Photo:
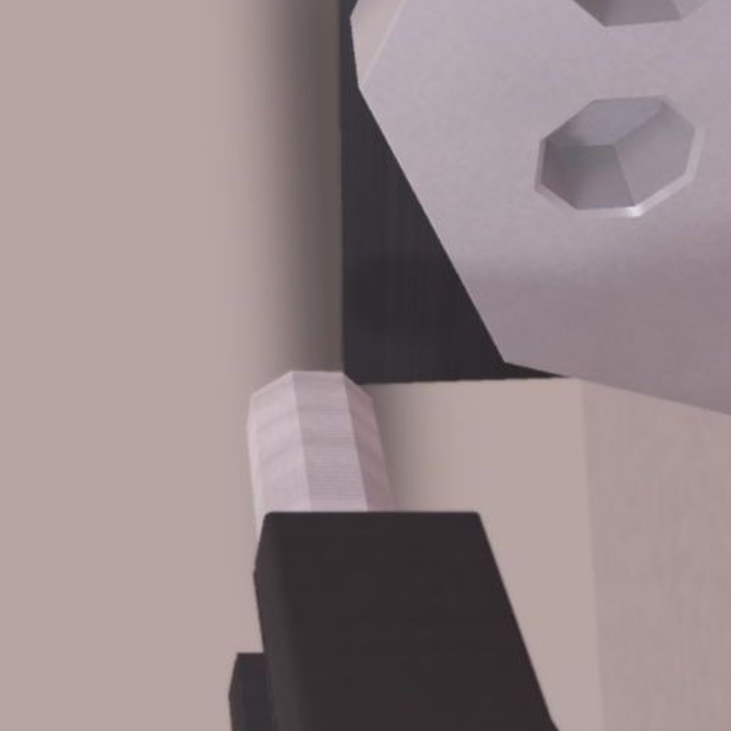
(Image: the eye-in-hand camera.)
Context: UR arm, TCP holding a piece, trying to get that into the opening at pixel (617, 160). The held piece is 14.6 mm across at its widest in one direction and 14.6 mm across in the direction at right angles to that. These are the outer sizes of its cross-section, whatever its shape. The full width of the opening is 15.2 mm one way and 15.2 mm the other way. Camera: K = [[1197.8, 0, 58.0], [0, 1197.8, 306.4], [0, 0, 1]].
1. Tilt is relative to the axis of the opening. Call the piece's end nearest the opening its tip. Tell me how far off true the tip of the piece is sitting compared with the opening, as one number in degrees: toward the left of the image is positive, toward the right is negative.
5°
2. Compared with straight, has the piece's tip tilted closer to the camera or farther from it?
Farther from the camera.
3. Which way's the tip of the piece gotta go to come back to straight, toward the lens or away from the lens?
Toward
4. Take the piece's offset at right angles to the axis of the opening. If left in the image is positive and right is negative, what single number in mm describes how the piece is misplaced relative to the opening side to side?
+39 mm
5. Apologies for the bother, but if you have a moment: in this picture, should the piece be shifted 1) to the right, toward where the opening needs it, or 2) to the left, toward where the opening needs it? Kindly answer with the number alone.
1
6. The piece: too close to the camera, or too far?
Too far
